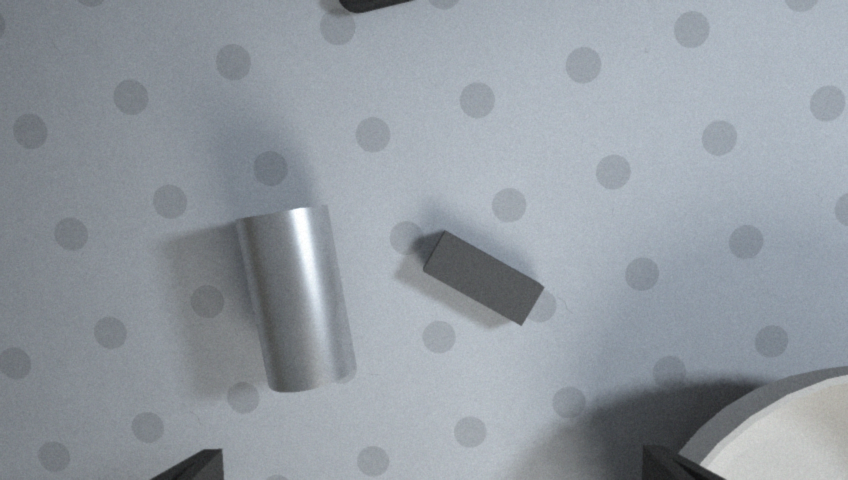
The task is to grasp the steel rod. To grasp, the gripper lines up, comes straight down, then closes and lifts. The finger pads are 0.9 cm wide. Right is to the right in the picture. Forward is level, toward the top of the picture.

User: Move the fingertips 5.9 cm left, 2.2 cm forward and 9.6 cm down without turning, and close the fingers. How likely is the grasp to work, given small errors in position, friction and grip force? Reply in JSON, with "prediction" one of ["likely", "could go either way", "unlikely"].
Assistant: {"prediction": "likely"}

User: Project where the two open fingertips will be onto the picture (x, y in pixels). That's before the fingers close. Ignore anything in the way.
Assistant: [182, 294] and [415, 291]

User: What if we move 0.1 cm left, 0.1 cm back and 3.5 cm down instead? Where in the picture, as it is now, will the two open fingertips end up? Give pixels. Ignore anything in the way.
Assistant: [268, 406] and [591, 403]

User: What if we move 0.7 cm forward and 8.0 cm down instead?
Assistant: [305, 339] and [556, 337]

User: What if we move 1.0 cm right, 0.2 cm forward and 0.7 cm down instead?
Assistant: [272, 444] and [667, 440]

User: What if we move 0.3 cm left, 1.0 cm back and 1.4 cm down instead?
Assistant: [235, 473] and [608, 470]
